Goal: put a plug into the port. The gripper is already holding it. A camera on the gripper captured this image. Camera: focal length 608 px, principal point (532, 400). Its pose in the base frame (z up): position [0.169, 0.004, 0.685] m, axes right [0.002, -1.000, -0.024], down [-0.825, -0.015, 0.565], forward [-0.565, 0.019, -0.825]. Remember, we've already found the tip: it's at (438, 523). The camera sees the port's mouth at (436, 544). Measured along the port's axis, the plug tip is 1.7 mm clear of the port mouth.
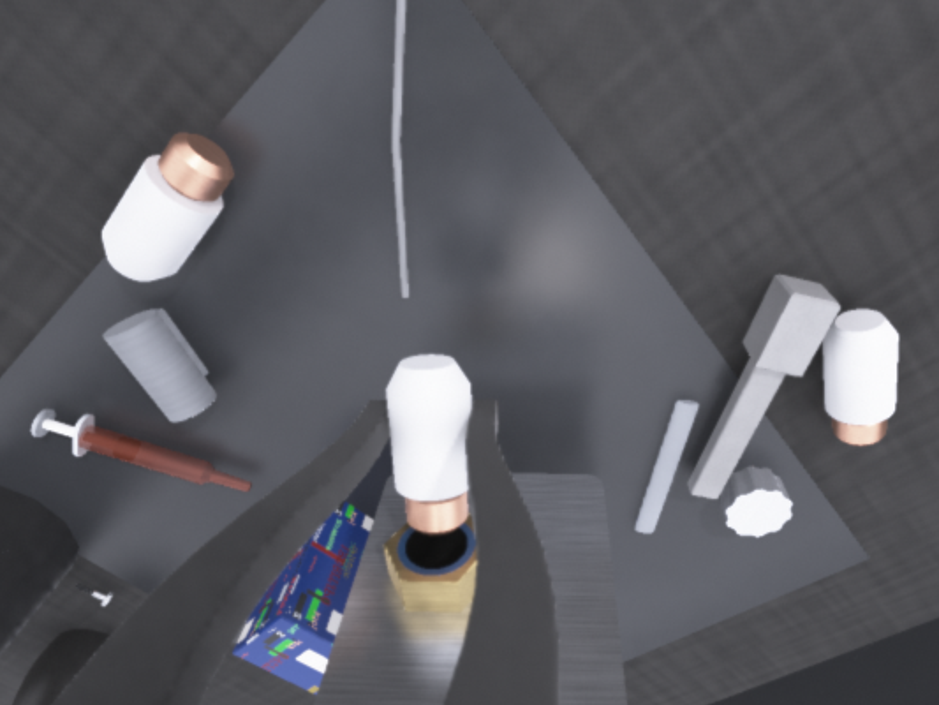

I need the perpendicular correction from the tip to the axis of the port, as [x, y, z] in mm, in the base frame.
[0.0, -0.5, 6.8]
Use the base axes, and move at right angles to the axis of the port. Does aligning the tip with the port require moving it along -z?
no
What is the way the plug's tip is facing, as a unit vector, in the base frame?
[-0.97, -0.01, 0.24]
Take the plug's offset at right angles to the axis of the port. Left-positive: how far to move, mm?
1.1 mm
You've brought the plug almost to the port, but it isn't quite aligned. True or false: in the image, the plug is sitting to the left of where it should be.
False
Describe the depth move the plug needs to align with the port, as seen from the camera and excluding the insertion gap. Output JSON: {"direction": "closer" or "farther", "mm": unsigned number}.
{"direction": "closer", "mm": 6.7}
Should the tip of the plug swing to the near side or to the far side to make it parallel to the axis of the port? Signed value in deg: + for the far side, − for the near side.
13.8
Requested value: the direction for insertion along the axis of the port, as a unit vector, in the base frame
[-1.00, 0.00, 0.00]
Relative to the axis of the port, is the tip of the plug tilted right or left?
left
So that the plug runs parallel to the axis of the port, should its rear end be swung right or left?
left
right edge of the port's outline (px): (467, 539)
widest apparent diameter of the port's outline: 64 px
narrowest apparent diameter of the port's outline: 47 px
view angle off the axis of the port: 42.9°
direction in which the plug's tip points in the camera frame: [0.01, 0.94, 0.35]
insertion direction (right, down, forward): [0.00, 0.83, 0.57]
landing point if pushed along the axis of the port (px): (438, 527)
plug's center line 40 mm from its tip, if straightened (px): (424, 413)
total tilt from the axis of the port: 14.1°
